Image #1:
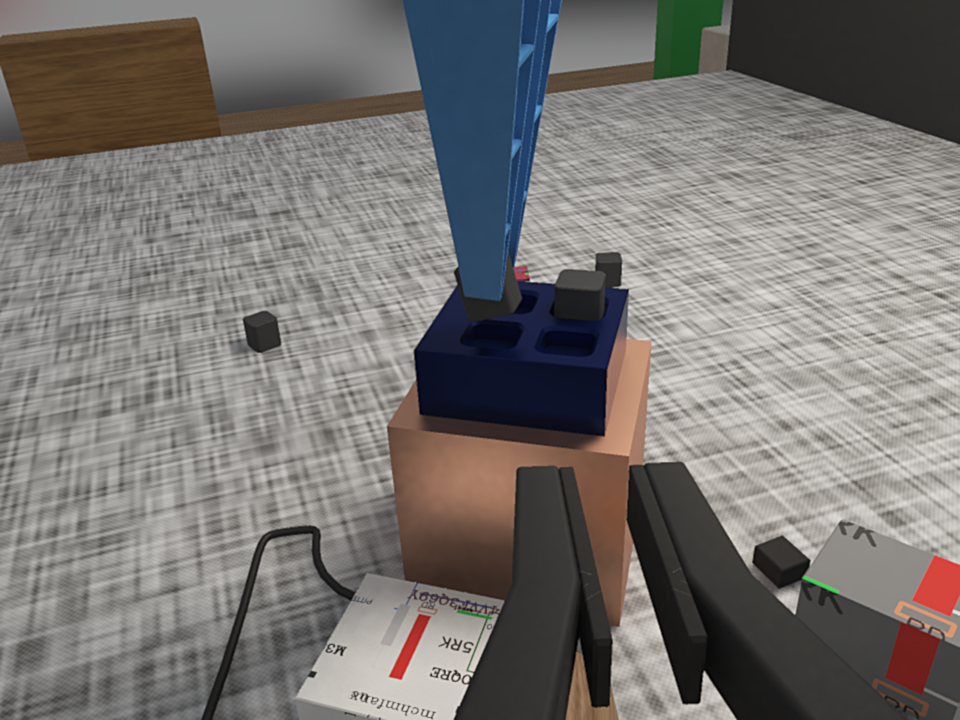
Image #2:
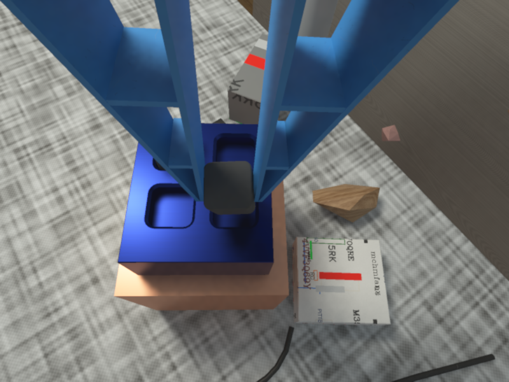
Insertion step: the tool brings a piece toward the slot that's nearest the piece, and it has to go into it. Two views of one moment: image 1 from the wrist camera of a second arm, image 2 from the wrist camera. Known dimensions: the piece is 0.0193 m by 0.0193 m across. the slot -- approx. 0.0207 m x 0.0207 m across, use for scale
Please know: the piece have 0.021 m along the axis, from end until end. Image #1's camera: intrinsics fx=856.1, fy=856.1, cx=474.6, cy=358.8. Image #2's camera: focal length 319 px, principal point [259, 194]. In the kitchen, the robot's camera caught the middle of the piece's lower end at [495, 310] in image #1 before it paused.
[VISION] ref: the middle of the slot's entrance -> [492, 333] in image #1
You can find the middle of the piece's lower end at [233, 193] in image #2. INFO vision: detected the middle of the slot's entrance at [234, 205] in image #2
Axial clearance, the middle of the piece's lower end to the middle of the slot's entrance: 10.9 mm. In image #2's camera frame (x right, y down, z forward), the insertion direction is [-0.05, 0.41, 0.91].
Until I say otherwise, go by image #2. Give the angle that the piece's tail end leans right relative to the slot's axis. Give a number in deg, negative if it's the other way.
-6

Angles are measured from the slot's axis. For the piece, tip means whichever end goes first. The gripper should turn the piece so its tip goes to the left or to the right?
So the tip goes to the left.

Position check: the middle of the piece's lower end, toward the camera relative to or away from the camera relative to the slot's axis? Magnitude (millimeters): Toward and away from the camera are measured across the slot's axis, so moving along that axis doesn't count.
away, 1.7 mm

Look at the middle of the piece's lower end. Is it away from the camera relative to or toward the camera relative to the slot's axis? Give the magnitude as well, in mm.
away, 1.7 mm

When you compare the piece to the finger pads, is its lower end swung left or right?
right

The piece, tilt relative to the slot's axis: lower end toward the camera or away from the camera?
away
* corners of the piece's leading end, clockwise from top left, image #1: [480, 306], [522, 297], [512, 314], [468, 322]
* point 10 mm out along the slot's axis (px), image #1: [491, 311]
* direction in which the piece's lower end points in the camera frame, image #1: [0.28, 0.90, 0.34]
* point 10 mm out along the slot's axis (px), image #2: [233, 197]
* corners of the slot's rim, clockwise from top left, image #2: [213, 186], [255, 186], [255, 226], [211, 225]
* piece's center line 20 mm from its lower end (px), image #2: [227, 185]
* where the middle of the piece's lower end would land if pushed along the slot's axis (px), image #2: [234, 202]
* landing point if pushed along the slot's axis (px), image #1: [496, 334]
